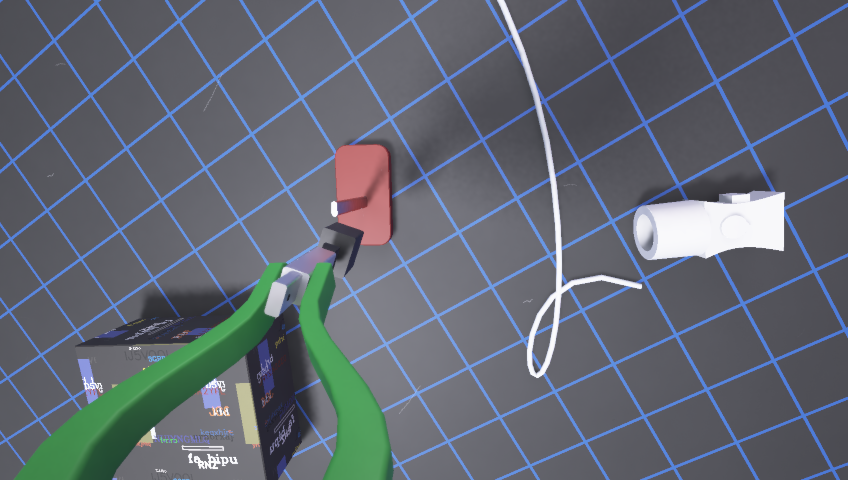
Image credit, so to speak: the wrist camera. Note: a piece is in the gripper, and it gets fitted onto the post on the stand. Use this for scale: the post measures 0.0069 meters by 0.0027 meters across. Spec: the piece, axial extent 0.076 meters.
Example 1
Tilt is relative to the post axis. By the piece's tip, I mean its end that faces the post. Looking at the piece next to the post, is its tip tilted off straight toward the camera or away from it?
Its tip is tilted off away from the camera.

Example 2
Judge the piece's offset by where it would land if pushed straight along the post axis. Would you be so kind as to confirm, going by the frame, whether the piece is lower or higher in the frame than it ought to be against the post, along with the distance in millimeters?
Lower, 17 mm

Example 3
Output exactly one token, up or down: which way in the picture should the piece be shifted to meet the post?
up

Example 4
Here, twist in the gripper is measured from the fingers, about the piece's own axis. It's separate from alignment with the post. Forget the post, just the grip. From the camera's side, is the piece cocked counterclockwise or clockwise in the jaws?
clockwise

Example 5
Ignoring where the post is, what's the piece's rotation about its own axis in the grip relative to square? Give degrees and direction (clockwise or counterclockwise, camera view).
19.4° clockwise

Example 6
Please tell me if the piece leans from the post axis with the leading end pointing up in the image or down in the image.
up

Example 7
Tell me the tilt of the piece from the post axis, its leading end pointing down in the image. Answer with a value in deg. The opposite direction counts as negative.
-2.3

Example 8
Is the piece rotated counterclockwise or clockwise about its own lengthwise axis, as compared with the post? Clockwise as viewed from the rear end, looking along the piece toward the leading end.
clockwise

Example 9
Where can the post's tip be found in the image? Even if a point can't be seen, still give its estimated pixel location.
(334, 209)

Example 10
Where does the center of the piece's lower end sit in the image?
(344, 244)

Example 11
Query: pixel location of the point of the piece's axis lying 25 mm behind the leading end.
(329, 256)

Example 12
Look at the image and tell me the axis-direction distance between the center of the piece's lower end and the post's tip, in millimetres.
6

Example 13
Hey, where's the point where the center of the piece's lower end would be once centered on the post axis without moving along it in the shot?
(329, 210)

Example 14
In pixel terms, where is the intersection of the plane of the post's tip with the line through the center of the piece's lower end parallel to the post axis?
(348, 242)

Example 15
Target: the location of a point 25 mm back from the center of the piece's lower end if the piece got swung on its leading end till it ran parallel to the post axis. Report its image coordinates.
(323, 256)
